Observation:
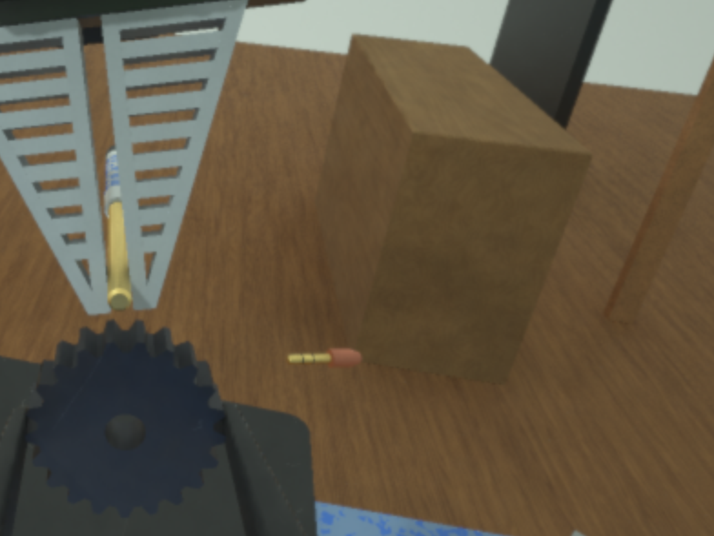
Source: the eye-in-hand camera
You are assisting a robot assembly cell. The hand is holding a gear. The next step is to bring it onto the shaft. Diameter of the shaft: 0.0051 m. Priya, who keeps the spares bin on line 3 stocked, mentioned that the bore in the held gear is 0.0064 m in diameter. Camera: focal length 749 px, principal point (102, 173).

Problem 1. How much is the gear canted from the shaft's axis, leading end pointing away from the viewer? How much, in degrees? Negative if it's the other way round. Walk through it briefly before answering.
If it were straight, the gear would be seen about 32° from end-on
It's seen about 32° from end-on
Its back end leans 32 - 32 = 0°
So: 0

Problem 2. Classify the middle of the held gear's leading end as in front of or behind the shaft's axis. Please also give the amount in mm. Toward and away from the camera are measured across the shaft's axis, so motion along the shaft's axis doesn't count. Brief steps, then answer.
Leading end at (124, 405), shaft at (119, 301)
Gap along the axis ≈ 31.6 mm
Pushed straight on, it lands at (122, 320)
Its miss has a component of 18.9 px away from the viewer
Scale that way ≈ 4.45 px/mm
Offset = 18.9 / 4.45 = 4.2 mm
So: behind, 4.2 mm

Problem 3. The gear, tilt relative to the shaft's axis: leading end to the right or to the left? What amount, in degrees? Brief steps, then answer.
Leading end at (124, 405)
10 mm back along its center line: (125, 441)
If it were straight, that would be at (125, 441)
The difference has a component of 0.2 px to the left
At about 6.5 px/mm, that's 0.2 / 6.5 = 0.0 mm
Its back end leans asin(0.0 / 10) = 0° that way
So: 0°
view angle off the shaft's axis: 25°
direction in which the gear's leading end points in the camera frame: [0.02, -0.26, 0.97]
